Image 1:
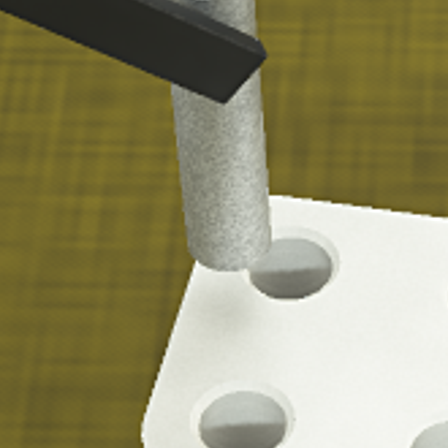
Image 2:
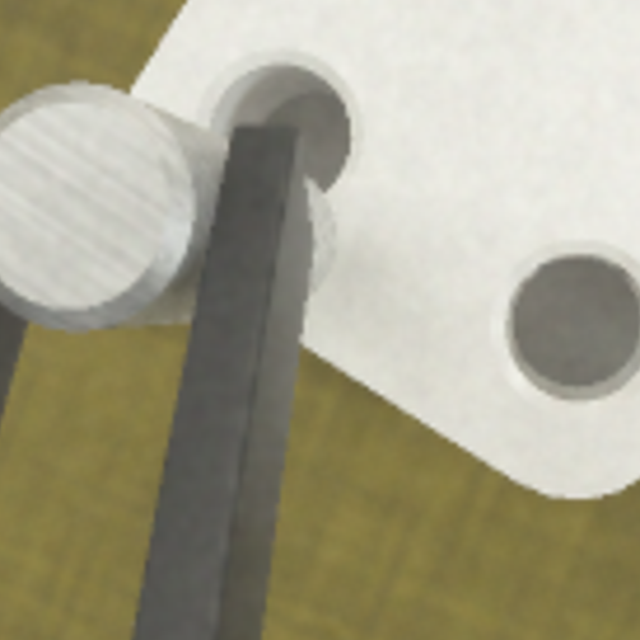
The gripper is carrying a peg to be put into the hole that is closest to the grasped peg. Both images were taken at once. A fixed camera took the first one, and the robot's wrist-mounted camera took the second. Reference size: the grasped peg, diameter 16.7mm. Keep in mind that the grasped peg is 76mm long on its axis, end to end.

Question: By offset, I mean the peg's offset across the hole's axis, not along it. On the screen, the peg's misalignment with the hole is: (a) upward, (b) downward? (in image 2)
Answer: (b) downward
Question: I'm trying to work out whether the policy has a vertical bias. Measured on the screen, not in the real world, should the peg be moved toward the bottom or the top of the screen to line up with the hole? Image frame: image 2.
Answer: Top
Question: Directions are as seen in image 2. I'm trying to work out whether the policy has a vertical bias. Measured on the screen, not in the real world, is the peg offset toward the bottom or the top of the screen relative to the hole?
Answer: Bottom
